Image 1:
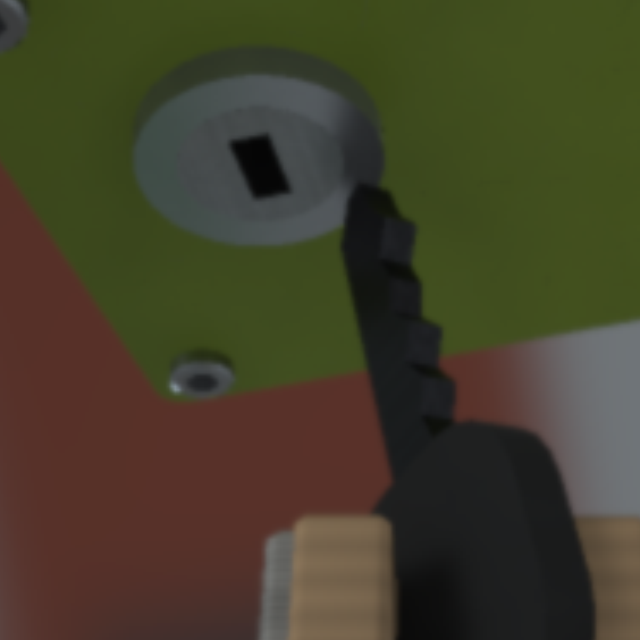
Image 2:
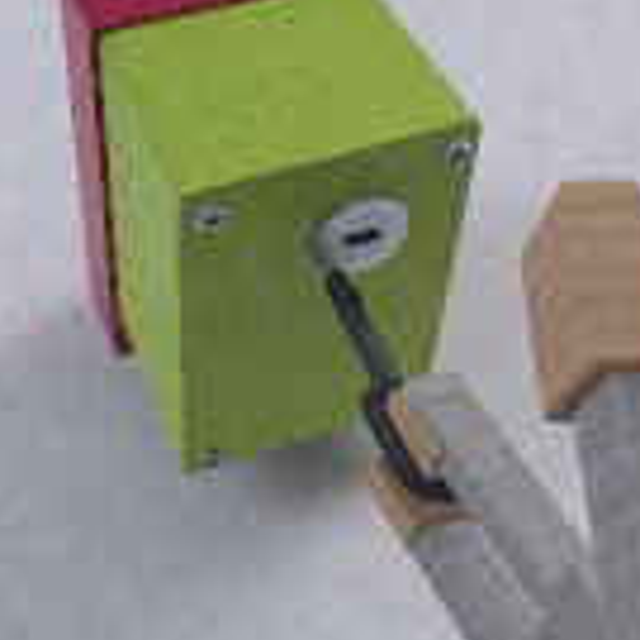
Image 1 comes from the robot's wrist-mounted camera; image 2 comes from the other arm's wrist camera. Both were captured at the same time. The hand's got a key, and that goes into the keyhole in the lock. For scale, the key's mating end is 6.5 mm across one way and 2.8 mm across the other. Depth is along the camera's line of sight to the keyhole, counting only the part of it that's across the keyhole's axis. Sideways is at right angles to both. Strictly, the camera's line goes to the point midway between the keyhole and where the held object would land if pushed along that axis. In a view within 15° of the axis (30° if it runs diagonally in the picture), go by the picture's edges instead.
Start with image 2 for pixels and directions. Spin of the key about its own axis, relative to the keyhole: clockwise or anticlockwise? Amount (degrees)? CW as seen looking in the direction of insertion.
Clockwise, 41 deg
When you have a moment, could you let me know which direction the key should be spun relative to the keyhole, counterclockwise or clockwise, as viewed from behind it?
Counterclockwise
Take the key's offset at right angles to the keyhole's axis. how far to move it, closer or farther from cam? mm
closer, 4 mm
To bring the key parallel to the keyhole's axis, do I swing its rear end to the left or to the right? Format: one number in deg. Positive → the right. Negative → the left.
3
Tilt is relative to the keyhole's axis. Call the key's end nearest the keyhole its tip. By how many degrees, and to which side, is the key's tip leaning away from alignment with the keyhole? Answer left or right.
3 degrees, right
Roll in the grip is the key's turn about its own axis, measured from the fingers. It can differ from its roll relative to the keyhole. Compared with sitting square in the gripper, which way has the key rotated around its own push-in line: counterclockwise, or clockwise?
It has rotated clockwise, by 31 degrees.
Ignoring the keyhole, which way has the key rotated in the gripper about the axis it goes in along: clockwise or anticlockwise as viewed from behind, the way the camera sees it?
clockwise
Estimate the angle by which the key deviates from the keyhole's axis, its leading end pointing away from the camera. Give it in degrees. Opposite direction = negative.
-6
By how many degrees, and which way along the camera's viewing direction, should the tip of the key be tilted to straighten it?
6° away from the camera
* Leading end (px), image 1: (368, 194)
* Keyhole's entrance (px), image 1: (260, 167)
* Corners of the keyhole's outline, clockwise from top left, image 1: (227, 140), (268, 132), (292, 192), (253, 200)
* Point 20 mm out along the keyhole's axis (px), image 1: (273, 391)
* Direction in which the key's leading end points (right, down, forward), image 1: [-0.21, -0.86, 0.46]
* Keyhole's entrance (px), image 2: (361, 237)
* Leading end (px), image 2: (333, 273)
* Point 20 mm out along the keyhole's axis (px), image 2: (412, 320)
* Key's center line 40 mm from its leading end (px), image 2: (433, 465)
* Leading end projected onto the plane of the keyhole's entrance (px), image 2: (333, 271)
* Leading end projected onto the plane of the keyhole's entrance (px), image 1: (368, 191)
